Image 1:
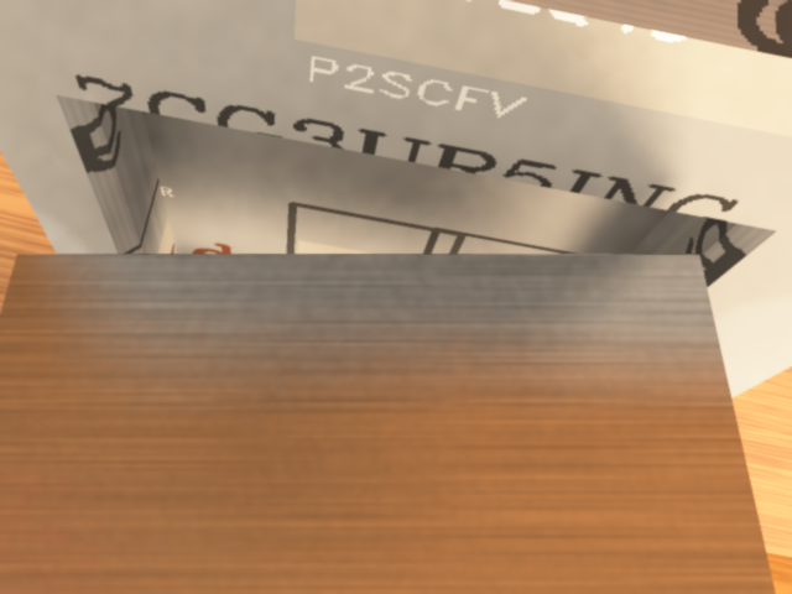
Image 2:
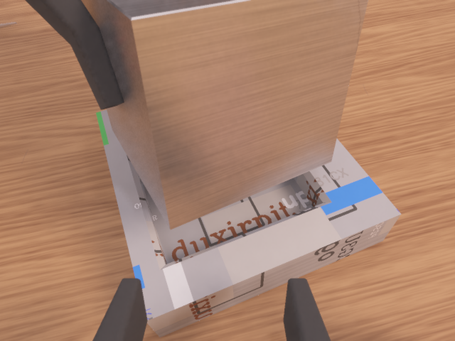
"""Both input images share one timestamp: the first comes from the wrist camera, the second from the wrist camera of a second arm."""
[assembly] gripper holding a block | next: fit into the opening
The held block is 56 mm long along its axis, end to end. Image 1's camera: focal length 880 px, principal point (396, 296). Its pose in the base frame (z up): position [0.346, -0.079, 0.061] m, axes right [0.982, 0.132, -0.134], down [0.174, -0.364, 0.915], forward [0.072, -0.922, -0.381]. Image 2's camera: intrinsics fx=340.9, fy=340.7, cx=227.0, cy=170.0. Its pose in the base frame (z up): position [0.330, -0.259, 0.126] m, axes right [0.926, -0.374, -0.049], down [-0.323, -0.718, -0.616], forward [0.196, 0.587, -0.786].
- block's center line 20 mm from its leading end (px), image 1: (364, 576)
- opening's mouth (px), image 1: (383, 298)
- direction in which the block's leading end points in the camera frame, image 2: [0.02, 0.77, 0.64]

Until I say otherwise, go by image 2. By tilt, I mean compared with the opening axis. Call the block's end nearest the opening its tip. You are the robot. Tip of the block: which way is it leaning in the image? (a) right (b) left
b
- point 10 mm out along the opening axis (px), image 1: (371, 377)
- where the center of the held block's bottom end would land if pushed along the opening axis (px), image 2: (216, 167)
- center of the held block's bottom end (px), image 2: (214, 145)
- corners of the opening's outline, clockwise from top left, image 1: (84, 112), (744, 236), (551, 402), (162, 336)
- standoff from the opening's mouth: 12.8 mm
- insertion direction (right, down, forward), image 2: [0.05, 0.62, 0.79]

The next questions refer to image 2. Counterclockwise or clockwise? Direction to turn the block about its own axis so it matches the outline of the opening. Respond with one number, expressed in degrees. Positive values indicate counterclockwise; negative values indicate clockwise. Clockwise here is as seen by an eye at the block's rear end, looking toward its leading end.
-8
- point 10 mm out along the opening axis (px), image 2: (215, 150)

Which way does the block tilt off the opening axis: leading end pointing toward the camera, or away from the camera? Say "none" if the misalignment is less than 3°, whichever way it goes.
toward
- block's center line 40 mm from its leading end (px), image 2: (208, 33)
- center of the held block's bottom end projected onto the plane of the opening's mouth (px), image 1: (383, 297)

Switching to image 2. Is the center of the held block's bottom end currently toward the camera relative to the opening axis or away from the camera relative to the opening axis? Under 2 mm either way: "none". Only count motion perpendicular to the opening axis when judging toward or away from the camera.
none
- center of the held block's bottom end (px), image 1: (367, 399)
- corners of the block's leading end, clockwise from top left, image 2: (112, 130), (240, 93), (331, 162), (170, 230)
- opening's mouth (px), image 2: (217, 167)

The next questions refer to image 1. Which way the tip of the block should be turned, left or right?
It should be turned to the right.

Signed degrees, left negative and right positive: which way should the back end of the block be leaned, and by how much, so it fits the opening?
-7°
